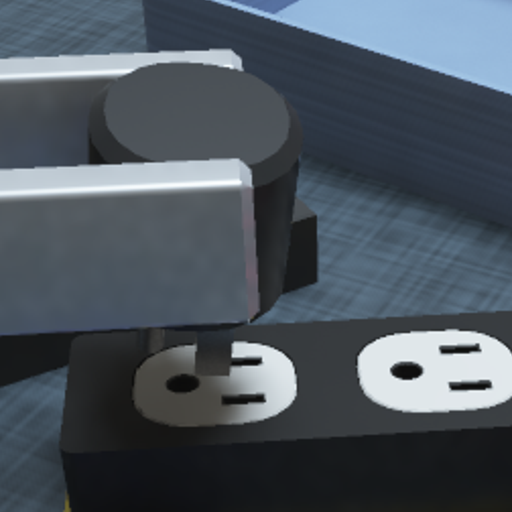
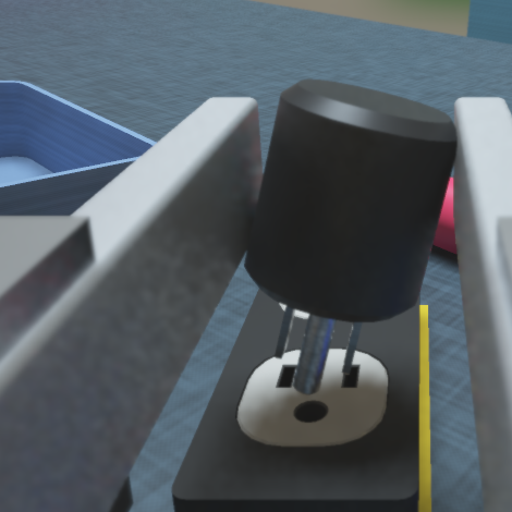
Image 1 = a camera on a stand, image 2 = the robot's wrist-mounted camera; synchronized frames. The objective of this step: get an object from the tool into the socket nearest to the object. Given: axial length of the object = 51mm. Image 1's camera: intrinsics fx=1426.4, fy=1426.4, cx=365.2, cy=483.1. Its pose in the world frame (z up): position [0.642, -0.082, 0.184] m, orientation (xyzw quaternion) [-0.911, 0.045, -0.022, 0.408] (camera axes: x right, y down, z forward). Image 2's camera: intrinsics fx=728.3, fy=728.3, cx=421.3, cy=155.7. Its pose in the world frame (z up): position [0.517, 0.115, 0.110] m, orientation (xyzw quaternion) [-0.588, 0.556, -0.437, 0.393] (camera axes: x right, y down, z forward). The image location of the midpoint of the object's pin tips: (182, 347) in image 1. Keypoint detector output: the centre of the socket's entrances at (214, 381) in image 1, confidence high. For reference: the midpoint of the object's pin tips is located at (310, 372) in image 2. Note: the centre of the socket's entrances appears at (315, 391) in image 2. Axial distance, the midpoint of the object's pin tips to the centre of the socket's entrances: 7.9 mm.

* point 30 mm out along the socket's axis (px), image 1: (202, 235)
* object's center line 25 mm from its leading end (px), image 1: (189, 243)
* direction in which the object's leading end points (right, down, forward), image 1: [-0.14, 0.63, 0.77]
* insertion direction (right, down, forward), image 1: [0.00, 0.80, 0.61]
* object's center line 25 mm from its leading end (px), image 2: (340, 244)
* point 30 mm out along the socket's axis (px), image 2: (307, 249)
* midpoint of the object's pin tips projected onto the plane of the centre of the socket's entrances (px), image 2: (312, 409)
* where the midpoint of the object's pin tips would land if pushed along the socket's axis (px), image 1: (186, 383)
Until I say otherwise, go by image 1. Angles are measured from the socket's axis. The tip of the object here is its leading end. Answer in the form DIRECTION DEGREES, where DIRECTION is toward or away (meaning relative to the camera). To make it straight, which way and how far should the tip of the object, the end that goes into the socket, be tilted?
toward 14
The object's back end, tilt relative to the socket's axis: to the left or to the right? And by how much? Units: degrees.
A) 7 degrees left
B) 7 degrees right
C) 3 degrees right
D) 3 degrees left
B
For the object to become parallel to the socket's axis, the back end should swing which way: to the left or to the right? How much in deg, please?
7 degrees left
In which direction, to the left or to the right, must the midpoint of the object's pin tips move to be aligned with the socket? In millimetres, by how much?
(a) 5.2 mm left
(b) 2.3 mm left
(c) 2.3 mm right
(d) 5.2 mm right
d
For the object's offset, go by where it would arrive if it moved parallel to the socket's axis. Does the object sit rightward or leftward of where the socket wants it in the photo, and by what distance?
Leftward, 5.2 mm
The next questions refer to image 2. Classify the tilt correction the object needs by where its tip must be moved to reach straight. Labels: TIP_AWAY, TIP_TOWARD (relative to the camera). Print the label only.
TIP_AWAY
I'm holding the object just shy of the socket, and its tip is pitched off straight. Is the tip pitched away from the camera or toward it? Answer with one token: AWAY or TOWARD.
TOWARD
